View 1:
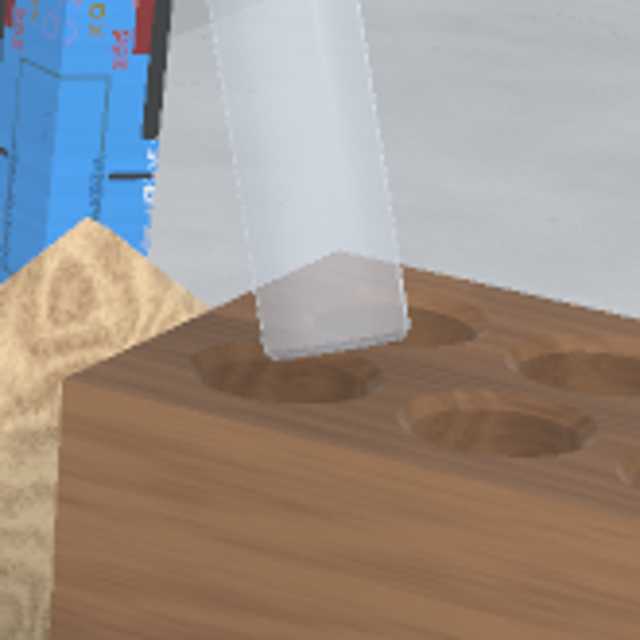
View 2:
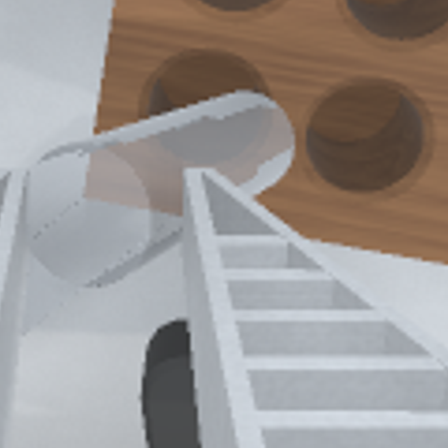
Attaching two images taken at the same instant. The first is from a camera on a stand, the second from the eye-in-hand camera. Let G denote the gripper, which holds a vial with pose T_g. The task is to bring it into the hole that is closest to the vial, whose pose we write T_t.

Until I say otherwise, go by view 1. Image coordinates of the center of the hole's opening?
[286, 371]

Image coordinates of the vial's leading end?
[338, 348]

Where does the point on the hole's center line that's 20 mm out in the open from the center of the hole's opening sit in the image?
[299, 200]

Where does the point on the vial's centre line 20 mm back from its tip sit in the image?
[310, 170]

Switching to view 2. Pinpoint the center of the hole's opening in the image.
[205, 113]

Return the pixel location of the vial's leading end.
[246, 141]

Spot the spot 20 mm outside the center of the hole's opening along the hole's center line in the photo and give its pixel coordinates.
[201, 153]

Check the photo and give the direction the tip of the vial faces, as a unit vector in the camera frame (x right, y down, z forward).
[0.42, -0.18, 0.89]

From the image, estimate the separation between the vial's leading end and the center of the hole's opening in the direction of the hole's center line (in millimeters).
5

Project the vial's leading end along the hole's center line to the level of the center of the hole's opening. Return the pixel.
[246, 131]

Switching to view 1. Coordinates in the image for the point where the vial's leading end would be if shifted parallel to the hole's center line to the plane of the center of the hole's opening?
[335, 389]

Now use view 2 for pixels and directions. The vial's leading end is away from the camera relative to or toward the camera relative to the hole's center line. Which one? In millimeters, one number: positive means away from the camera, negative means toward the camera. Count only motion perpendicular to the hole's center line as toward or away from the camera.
3

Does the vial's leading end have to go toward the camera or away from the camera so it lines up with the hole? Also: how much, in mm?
3 mm toward

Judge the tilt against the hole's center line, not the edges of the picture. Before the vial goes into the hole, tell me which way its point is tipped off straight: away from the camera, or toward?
Away

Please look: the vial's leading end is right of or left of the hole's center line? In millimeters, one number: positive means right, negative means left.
7

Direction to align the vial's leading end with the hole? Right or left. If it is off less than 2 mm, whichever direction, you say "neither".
left

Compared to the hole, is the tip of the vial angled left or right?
Right.

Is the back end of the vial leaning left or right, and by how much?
Left, 18°
